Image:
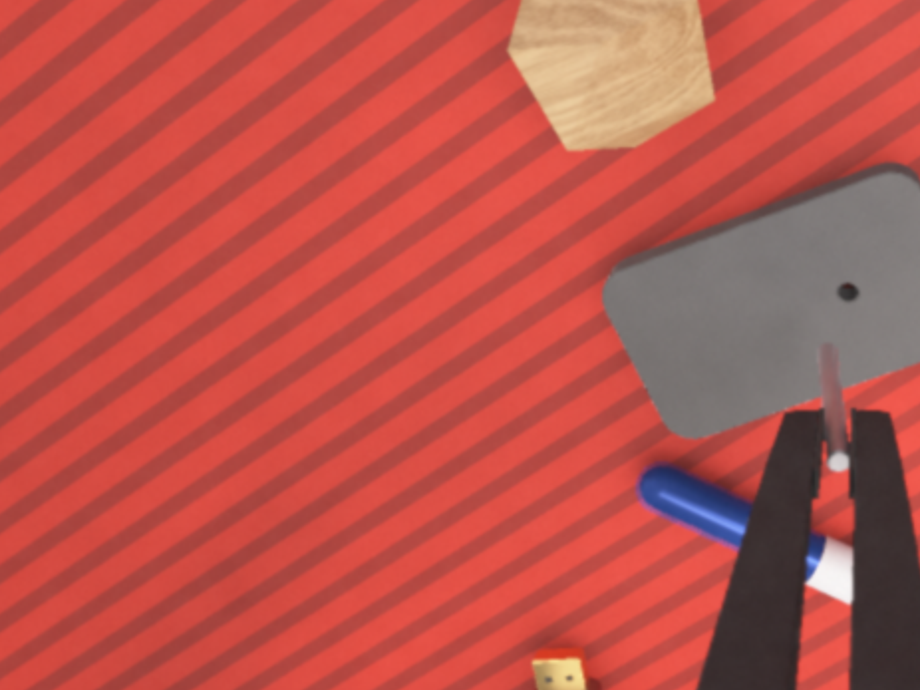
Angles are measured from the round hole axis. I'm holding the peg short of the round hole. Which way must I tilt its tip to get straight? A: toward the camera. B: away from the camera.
A

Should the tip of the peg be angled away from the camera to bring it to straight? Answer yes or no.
no

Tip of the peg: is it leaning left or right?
Left.

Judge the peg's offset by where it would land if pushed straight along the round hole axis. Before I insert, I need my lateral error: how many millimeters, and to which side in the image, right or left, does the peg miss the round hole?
3.6 mm, left

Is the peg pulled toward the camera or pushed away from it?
pushed

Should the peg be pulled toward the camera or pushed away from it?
pulled

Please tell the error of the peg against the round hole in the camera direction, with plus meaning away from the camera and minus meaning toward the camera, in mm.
+2.9 mm
